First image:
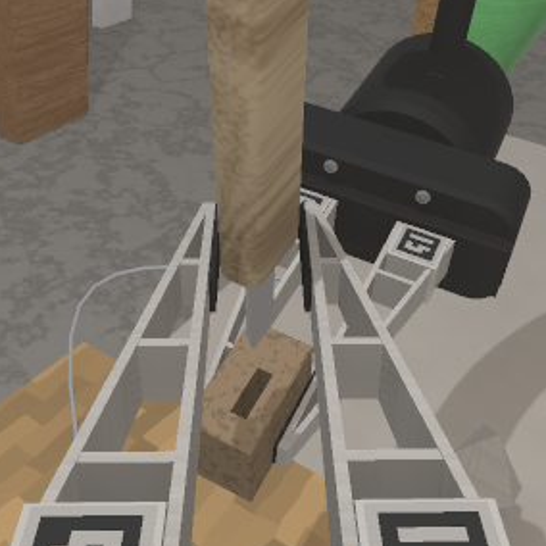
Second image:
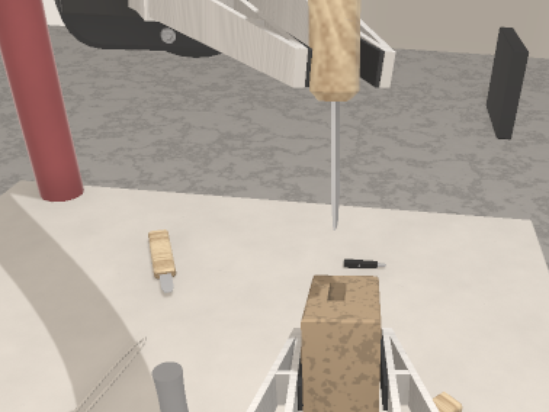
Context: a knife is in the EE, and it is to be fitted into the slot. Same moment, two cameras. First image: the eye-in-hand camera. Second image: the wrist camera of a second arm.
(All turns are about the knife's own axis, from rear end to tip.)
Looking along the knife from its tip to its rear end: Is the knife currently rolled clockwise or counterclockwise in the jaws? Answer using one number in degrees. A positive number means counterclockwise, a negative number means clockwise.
31
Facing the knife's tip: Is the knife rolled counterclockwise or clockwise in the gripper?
counterclockwise
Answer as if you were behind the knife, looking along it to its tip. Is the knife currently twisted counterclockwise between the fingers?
no
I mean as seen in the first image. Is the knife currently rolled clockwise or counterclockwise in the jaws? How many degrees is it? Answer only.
clockwise, 31°
